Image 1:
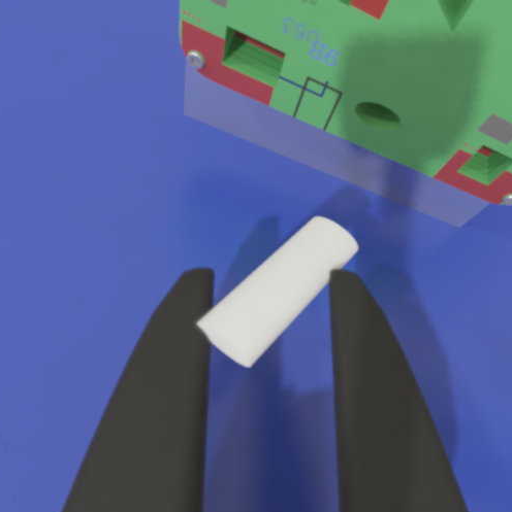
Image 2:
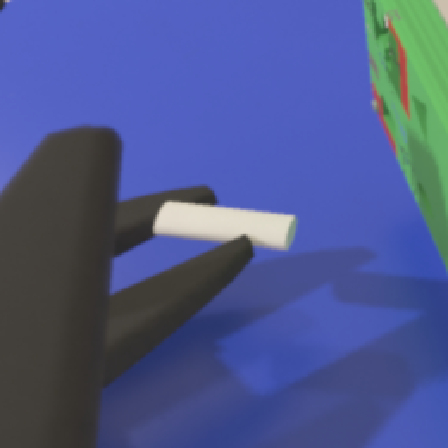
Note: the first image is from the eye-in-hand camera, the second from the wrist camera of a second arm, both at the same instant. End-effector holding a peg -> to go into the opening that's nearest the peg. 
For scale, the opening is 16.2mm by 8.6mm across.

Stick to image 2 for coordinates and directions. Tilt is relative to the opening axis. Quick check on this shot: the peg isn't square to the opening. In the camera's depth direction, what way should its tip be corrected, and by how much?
Away from the camera, 17°
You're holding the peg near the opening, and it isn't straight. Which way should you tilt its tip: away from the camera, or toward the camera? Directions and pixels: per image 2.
away
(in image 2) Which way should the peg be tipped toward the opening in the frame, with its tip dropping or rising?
rising
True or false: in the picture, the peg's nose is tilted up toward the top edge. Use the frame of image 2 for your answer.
False
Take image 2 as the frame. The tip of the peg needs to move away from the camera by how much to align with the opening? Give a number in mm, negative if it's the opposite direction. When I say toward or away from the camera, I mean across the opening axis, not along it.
-6.7
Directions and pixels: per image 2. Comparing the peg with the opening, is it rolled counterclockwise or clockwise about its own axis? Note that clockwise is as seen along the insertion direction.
Counterclockwise
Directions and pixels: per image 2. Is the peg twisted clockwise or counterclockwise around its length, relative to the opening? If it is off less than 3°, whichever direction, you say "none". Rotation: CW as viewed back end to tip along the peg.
Counterclockwise
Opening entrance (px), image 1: (378, 116)
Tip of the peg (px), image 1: (334, 234)
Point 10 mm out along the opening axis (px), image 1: (374, 138)
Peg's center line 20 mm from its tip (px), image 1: (291, 277)
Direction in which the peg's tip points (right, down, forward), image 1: [0.58, -0.64, 0.50]
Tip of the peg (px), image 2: (291, 233)
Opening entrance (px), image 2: (425, 199)
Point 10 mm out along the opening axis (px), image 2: (398, 207)
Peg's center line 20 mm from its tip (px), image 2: (234, 226)
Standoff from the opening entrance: 47.3 mm
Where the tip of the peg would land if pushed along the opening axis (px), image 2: (420, 196)
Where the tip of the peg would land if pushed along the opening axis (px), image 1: (357, 119)
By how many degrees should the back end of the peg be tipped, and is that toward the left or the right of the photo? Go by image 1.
25°, toward the right.
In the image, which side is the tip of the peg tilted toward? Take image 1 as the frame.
Right
